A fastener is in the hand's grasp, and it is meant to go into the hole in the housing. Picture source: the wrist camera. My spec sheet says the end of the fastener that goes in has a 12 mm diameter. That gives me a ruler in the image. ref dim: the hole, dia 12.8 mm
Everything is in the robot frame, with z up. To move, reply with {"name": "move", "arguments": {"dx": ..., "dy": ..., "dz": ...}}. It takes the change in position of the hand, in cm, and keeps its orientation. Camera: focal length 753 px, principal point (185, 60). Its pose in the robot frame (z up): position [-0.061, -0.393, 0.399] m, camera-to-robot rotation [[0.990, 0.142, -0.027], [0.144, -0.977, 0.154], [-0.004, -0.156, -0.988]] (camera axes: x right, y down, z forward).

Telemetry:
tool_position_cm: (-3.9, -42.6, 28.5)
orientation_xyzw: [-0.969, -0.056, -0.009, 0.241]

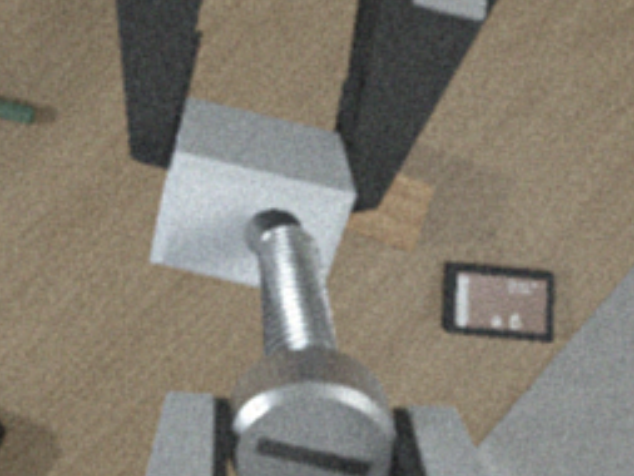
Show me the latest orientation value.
[-0.969, -0.056, -0.009, 0.241]
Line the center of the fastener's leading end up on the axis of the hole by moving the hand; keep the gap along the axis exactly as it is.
{"name": "move", "arguments": {"dx": -0.2, "dy": -0.3, "dz": -0.2}}
